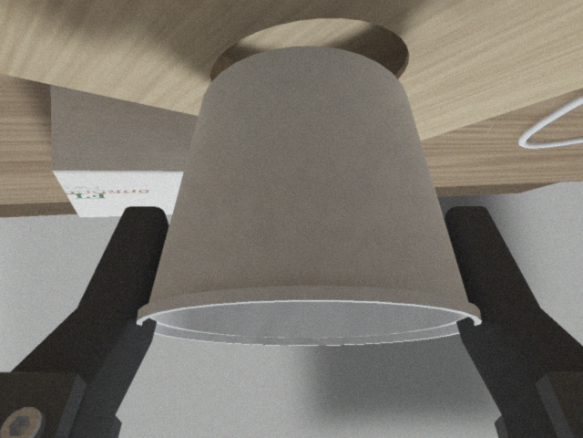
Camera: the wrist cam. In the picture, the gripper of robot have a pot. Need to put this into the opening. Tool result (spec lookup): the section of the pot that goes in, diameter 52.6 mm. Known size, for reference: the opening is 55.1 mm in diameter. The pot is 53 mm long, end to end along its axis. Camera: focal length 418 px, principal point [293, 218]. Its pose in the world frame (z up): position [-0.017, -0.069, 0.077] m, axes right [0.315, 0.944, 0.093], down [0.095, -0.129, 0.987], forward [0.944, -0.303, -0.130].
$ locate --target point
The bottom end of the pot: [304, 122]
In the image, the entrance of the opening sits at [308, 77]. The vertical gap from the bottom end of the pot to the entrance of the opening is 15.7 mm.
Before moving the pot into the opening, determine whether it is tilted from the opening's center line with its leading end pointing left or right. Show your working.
Leading end at [304, 122]
50 mm back along its center line: [306, 318]
If it were straight, that would be at [324, 319]
The difference has a component of 15.6 px left
At about 4.36 px/mm, that's 15.6 / 4.36 = 3.6 mm
Its tail end leans asin(3.6 / 50) = 4° that way, so its leading end points right
Answer: right
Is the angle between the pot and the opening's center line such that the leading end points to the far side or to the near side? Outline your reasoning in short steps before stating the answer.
If it were straight, the pot would be seen about 70° from end-on
It's seen about 55° from end-on
Its tail end leans 70 - 55 = 15° to the near side, so its leading end points to the far side
Answer: far side
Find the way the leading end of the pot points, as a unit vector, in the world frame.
[0.26, 0.01, -0.96]
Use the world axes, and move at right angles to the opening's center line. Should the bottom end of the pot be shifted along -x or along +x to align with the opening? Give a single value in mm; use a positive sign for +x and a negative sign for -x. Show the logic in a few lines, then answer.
Move right ≈ 2.5 mm, along [0.25, 0.97, 0.00]
Move to the far side ≈ 7.8 mm, along [0.97, -0.25, 0.00]
x: 2.5 × 0.25 + 7.8 × 0.97 = 8.2 mm
Answer: 8.2
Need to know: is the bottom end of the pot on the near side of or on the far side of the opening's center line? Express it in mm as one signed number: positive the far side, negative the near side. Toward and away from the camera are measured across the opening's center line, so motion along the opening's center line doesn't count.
-7.8
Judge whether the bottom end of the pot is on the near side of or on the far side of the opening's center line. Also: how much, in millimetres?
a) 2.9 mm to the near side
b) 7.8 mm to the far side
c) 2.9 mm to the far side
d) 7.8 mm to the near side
d
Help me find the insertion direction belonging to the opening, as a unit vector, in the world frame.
[0.00, 0.00, -1.00]
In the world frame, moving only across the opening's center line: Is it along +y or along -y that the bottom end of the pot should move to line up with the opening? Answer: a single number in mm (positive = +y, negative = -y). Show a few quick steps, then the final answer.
Move right ≈ 2.5 mm, along [0.25, 0.97, 0.00]
Move to the far side ≈ 7.8 mm, along [0.97, -0.25, 0.00]
y: 2.5 × 0.97 + 7.8 × -0.25 = 0.5 mm
Answer: 0.5
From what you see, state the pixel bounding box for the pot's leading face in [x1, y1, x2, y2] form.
[201, 46, 407, 170]
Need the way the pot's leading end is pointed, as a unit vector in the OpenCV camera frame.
[0.00, -0.93, 0.37]
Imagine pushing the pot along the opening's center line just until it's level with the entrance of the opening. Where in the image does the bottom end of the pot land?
[298, 65]
